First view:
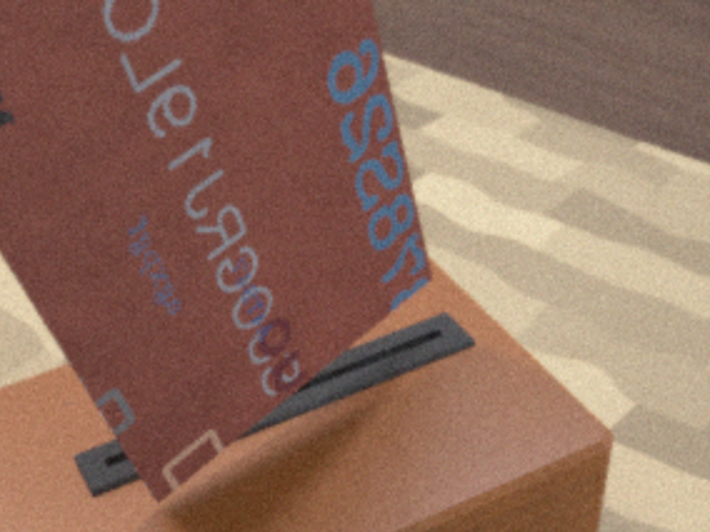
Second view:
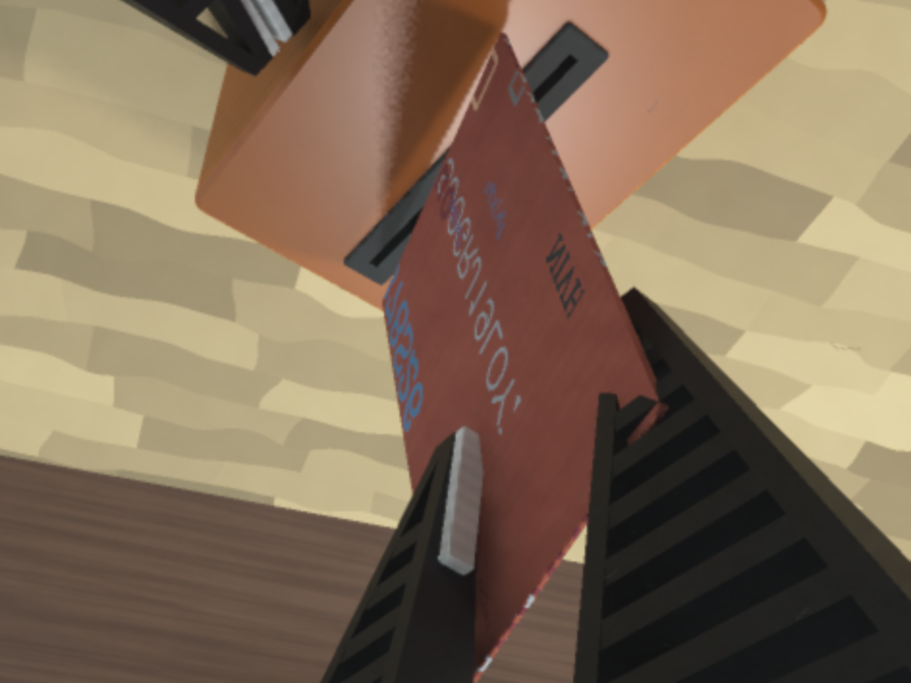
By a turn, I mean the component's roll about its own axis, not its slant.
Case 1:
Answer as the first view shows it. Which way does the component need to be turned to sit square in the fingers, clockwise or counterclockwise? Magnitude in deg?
15° clockwise

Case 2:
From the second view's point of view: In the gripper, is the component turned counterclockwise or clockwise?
counterclockwise

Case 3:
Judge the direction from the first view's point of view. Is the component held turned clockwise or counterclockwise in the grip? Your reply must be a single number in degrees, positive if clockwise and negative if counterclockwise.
-15
